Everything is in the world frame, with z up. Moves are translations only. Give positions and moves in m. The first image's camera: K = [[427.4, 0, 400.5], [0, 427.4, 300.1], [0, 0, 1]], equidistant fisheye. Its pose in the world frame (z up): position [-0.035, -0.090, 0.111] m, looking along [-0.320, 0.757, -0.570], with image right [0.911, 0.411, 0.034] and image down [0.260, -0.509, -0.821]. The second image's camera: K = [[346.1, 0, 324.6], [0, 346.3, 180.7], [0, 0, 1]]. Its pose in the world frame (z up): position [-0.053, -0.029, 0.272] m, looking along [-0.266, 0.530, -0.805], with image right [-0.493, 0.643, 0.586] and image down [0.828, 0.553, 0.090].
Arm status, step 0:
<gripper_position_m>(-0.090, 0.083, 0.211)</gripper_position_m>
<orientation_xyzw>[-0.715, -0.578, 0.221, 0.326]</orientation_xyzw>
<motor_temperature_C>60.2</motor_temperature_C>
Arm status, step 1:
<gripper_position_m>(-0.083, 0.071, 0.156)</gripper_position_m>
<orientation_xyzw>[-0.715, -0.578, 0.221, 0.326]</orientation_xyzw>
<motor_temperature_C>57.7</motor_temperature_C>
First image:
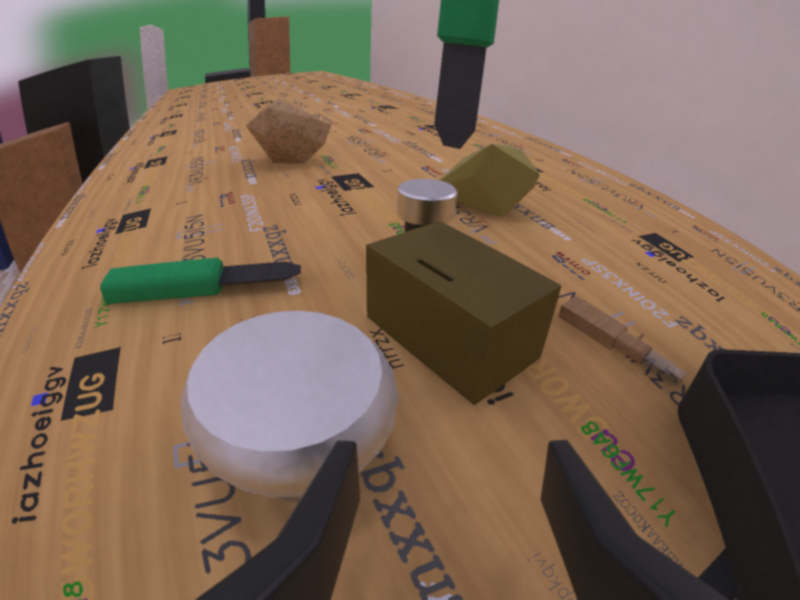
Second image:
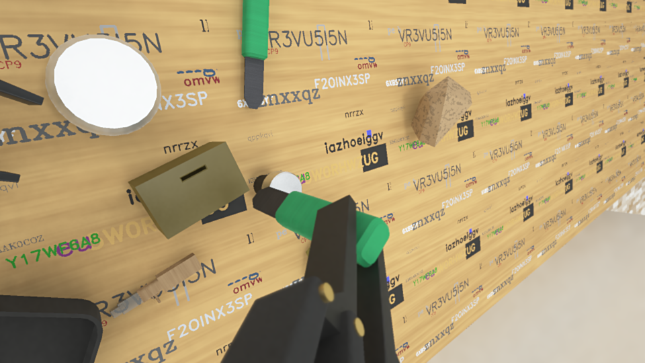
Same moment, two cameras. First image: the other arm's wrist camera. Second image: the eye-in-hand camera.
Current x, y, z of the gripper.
(-0.083, 0.071, 0.156)

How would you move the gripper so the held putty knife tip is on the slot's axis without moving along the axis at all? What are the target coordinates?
(-0.076, 0.042, 0.156)

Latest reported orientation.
[-0.715, -0.578, 0.221, 0.326]
